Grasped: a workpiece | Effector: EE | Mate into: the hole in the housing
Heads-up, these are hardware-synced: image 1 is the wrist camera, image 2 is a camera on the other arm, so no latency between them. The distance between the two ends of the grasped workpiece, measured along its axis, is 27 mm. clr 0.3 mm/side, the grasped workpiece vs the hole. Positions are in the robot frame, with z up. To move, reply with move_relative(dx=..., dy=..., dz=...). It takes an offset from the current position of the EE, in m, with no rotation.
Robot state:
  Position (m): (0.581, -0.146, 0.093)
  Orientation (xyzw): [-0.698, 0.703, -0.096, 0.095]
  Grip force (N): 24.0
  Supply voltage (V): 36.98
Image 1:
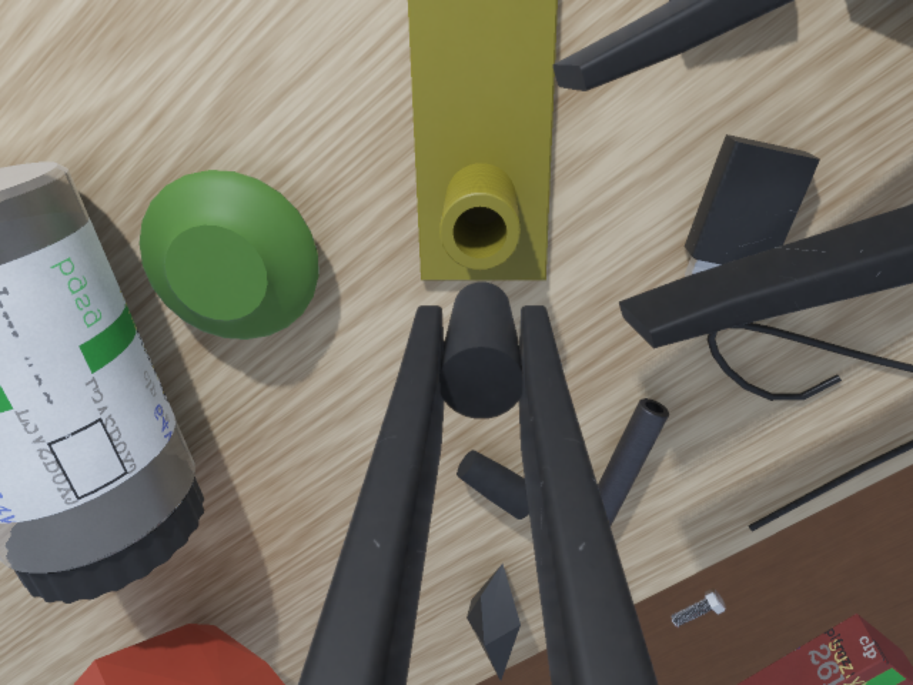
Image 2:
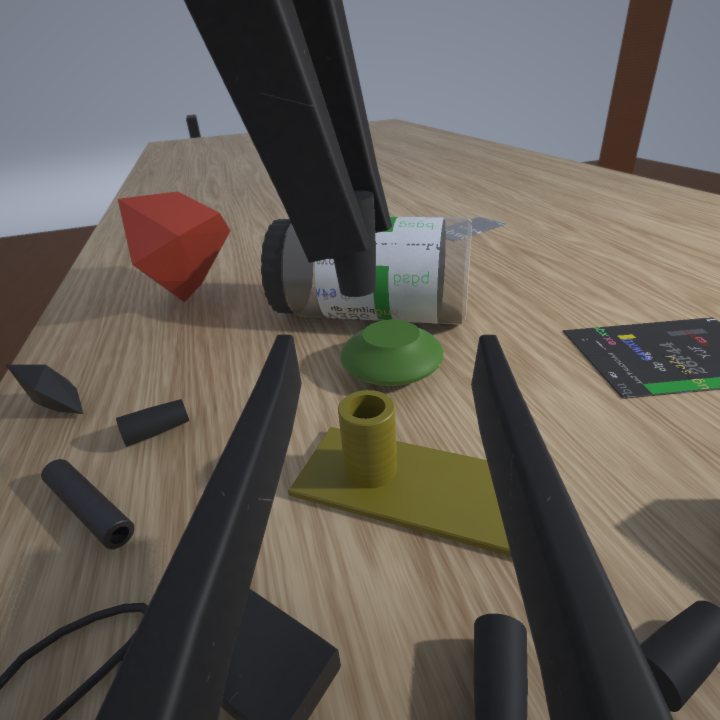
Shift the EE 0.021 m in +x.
move_relative(dx=0.021, dy=0.000, dz=0.000)
